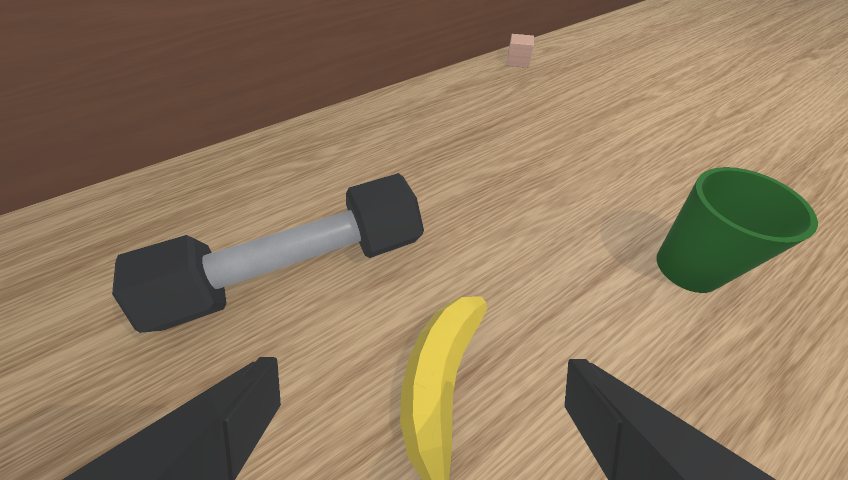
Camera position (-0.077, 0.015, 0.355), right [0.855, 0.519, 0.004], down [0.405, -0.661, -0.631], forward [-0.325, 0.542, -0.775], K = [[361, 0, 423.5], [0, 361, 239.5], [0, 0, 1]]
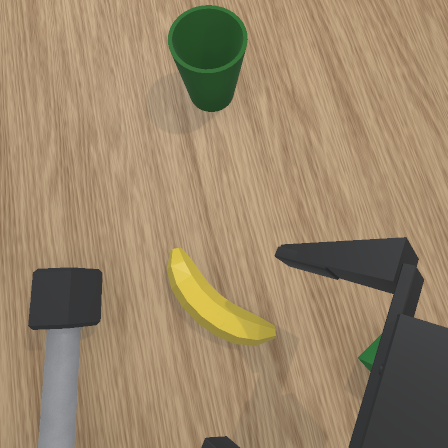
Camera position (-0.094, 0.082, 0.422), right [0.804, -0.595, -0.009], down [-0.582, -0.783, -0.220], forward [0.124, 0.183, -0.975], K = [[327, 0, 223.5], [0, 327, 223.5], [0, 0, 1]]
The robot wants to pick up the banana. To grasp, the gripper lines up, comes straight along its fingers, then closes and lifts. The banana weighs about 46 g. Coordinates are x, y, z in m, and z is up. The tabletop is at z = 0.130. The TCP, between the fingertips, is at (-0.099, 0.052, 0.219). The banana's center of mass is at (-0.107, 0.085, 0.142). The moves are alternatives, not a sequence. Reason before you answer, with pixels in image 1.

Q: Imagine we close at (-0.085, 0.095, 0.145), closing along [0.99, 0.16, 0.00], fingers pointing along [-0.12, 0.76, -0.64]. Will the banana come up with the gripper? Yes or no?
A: Open fingertips: (399, 339) and (576, 408)
Their height above the table: 0.015 m
Way in: clear.
The fingers overlap it by 0.025 m from their tips.
Width at the pads: 0.030 m
Once gripped, the pads press on it about 10° from head-on.
Weight: about 46 g
Center of mass: (439, 368)
The pads can hold that.
Answer: Yes

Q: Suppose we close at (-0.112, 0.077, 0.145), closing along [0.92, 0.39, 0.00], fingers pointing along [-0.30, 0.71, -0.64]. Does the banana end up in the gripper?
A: Open fingertips: (338, 361) and (519, 388)
Their height above the table: 0.015 m
Way in: clear.
The fingers overlap it by 0.025 m from their tips.
Width at the pads: 0.029 m
Once gripped, the pads press on it head-on.
Weight: about 46 g
Center of mass: (439, 368)
The pads can hold that.
Answer: Yes.

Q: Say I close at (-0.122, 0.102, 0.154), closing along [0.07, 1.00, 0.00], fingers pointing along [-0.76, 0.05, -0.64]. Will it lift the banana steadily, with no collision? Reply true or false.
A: Open fingertips: (377, 400) and (477, 266)
Their height above the table: 0.024 m
Way in: clear.
The fingers overlap it by 0.013 m from their tips.
They meet a corner or a slope.
That's too steep for friction to hold.
Answer: false
